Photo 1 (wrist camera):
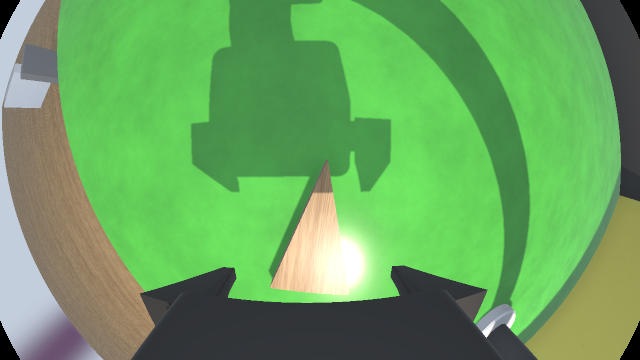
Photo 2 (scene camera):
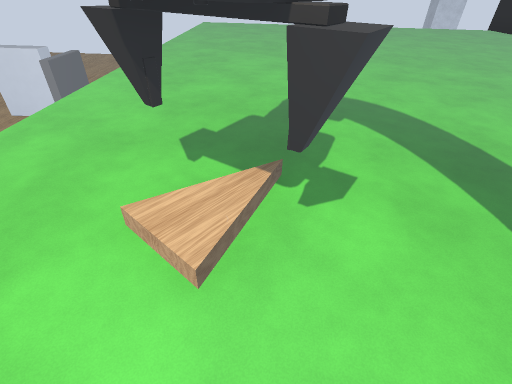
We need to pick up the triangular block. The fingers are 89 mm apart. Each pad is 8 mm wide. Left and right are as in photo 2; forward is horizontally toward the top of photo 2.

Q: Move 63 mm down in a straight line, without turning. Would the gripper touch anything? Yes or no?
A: Yes
